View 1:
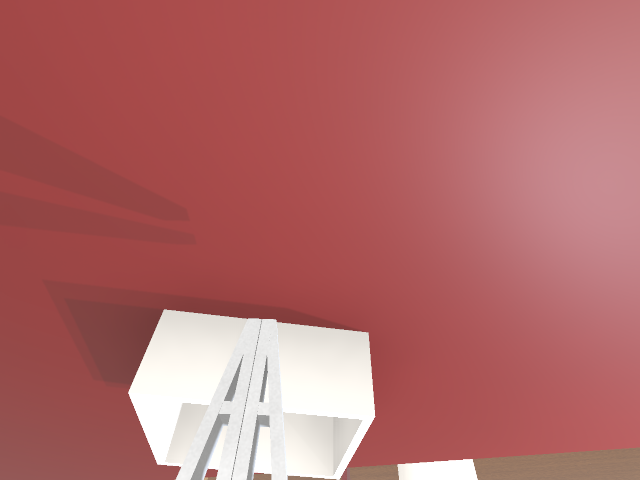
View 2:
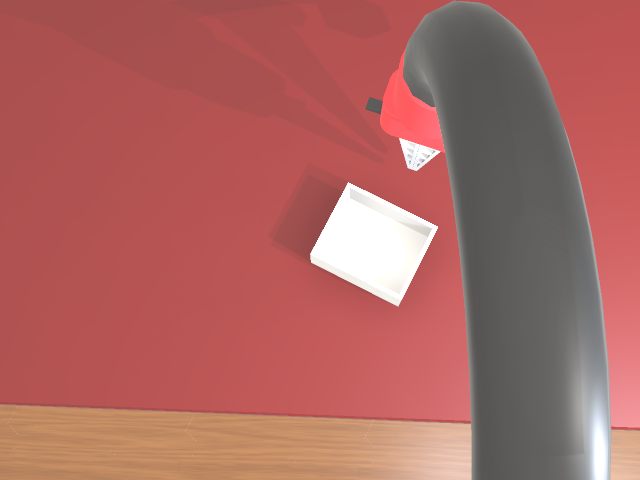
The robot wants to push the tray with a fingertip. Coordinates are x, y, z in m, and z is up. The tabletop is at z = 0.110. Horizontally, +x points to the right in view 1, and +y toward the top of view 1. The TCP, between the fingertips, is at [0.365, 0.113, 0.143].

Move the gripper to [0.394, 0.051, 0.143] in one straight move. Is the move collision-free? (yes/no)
no

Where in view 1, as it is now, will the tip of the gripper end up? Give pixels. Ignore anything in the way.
[343, 412]

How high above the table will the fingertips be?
0.033 m
